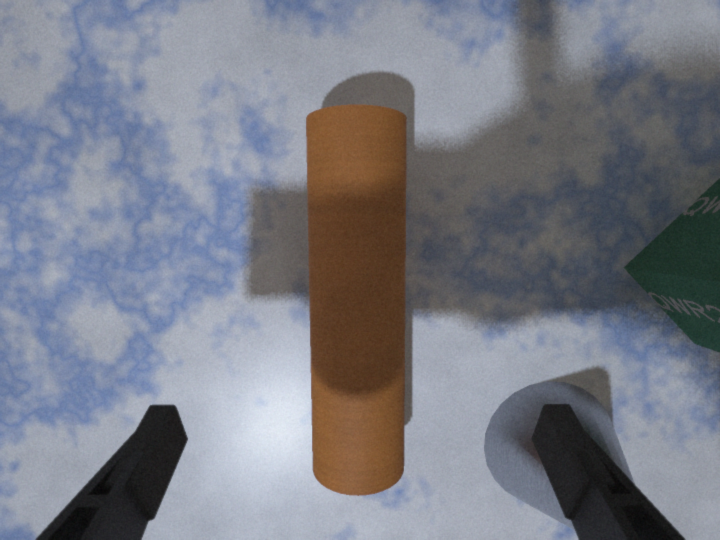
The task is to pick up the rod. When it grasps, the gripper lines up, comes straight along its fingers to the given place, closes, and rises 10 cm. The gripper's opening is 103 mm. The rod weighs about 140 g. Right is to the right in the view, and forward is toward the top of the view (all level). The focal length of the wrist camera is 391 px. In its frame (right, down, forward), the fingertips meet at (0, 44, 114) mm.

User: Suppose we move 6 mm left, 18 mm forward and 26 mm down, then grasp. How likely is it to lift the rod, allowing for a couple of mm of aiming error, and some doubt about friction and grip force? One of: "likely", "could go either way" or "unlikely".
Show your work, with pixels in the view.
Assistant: Open fingertips: (197, 337) and (488, 337)
Their height above the table: 36 mm
Way in: clear.
The fingers overlap it by 5 mm from their tips.
They meet a corner or a slope.
That's too steep for friction to hold.
Answer: unlikely
